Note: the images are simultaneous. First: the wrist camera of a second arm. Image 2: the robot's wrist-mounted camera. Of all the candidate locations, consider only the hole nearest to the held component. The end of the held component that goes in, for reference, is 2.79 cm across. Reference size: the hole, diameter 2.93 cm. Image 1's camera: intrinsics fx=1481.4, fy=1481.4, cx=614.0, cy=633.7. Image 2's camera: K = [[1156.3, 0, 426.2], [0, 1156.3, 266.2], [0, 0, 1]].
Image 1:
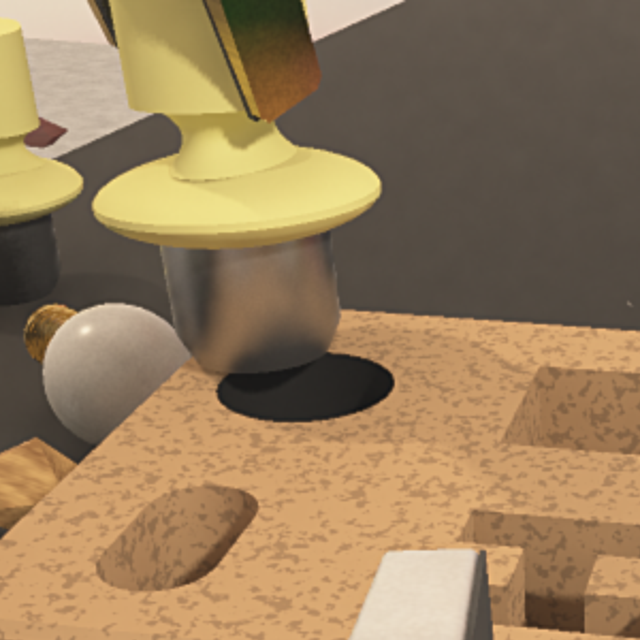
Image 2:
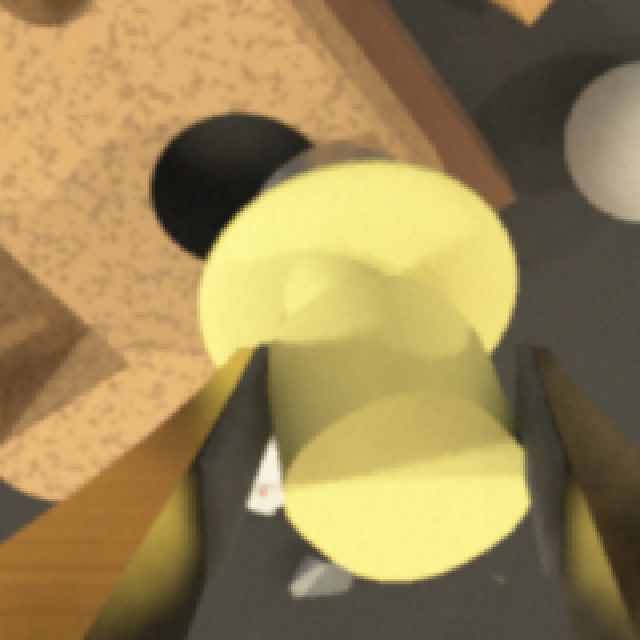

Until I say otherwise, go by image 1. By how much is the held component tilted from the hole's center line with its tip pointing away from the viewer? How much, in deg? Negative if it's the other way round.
-4.3
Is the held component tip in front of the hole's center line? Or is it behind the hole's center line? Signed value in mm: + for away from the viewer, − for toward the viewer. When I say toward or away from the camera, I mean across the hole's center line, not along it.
14
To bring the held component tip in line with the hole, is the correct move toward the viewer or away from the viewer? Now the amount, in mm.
14 mm toward
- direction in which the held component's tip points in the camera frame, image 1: [0.03, 0.87, 0.48]
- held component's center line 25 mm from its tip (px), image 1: [240, 204]
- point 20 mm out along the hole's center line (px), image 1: [293, 268]
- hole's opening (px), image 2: [242, 194]
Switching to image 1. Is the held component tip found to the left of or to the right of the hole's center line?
left
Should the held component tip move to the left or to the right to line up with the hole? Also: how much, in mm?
6 mm right
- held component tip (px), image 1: [263, 351]
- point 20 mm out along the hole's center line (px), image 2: [241, 262]
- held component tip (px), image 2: [335, 205]
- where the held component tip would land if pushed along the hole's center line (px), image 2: [335, 202]
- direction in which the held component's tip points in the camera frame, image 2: [-0.20, -0.57, 0.80]
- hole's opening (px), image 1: [306, 385]
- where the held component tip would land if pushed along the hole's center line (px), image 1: [263, 357]
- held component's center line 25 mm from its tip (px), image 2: [359, 294]
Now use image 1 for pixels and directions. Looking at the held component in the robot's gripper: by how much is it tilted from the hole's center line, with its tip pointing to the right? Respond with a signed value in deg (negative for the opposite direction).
1.7
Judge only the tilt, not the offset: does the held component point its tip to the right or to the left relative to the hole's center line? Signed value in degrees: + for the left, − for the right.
-1.7
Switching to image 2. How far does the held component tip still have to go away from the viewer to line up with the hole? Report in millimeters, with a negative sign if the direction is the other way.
-2
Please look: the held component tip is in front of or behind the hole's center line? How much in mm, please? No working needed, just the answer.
2 mm behind
